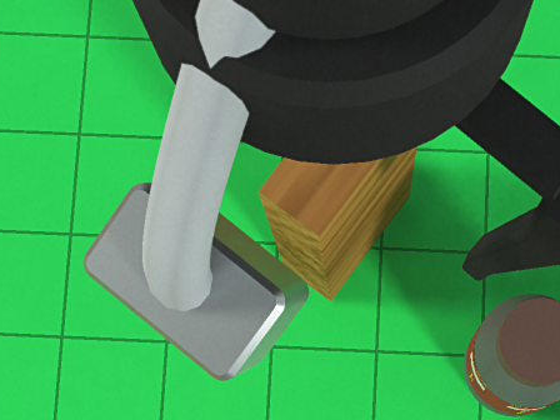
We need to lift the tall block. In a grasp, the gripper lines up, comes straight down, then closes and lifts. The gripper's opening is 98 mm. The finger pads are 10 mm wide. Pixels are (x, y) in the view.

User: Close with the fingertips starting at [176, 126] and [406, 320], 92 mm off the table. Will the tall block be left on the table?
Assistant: No.
